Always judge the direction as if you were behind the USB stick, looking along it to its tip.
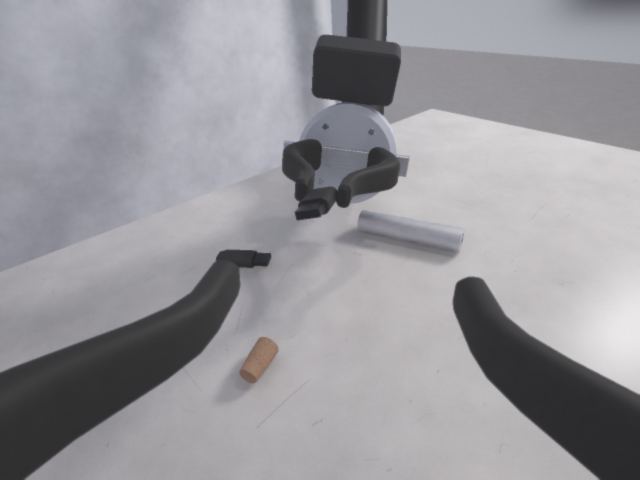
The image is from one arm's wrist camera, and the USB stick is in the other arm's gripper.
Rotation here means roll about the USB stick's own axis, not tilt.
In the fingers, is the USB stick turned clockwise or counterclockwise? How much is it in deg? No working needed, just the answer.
clockwise, 17°

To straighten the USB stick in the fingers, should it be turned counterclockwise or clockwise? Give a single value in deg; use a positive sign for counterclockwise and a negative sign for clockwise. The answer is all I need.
+17
